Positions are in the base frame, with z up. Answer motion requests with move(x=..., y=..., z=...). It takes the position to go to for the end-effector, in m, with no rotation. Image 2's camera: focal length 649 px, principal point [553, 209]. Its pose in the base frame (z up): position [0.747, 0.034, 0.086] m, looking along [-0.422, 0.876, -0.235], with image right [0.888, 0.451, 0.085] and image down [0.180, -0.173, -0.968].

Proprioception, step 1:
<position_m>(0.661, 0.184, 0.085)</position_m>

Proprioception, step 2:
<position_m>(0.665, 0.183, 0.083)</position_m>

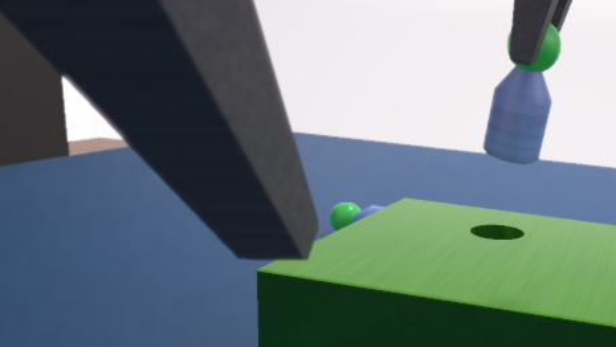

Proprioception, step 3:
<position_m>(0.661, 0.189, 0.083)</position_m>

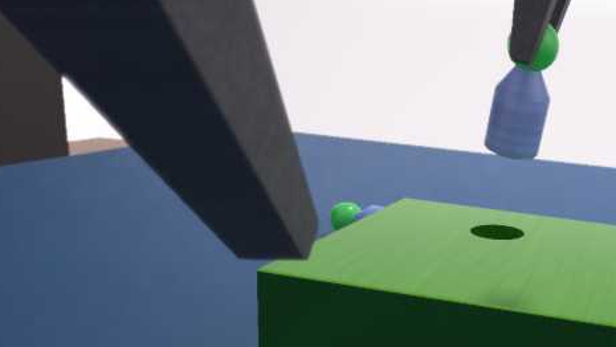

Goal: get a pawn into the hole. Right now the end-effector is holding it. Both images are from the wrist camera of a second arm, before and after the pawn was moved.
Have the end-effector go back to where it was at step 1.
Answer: move(x=0.661, y=0.184, z=0.085)
